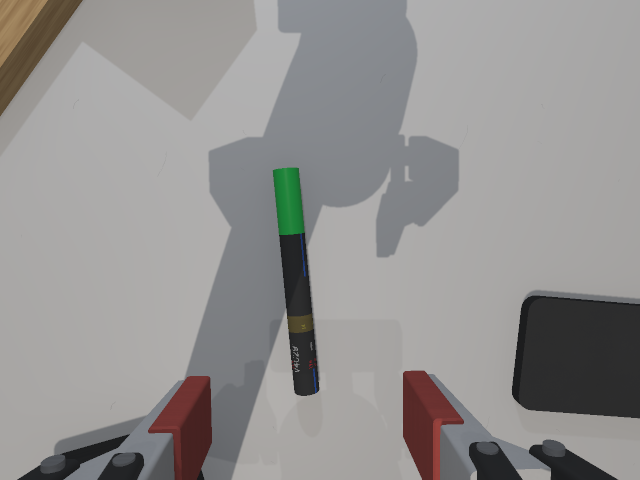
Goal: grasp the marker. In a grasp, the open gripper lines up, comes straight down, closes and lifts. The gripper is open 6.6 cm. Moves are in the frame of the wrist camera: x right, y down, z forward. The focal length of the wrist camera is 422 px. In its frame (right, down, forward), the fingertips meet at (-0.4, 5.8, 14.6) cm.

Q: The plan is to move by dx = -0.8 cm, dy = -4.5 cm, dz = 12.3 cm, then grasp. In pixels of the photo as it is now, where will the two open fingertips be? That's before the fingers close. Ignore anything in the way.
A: (248, 260) and (352, 259)

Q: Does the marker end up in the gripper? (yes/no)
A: yes
